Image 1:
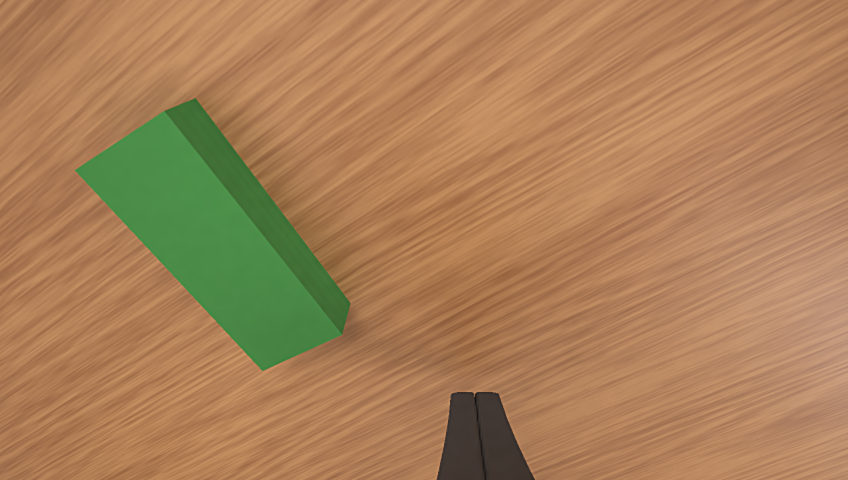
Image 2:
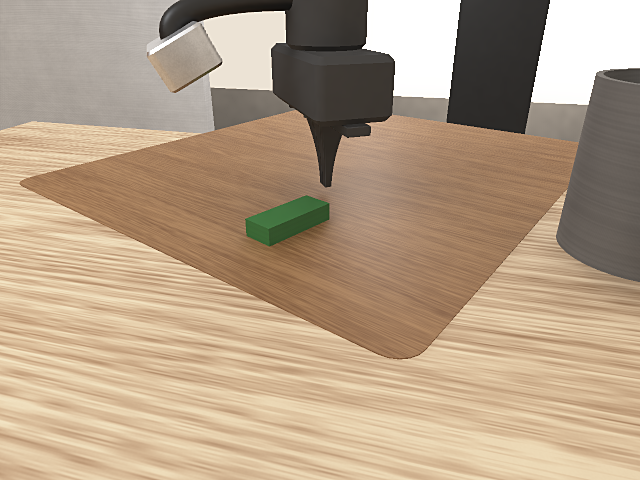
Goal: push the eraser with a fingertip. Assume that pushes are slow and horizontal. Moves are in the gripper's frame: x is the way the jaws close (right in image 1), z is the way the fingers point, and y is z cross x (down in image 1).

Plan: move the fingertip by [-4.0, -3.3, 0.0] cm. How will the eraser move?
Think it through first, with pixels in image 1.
The push goes from [474, 398] to [289, 282].
In image 1, it goes mostly left.
The center of mass is at [231, 245].
The push's line passes through the center of mass.
Pushing left, through the center of mass, slides it with almost no turn.
Answer: It slides along with almost no turn.

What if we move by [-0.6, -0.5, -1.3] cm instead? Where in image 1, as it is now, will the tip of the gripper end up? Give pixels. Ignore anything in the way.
[452, 425]
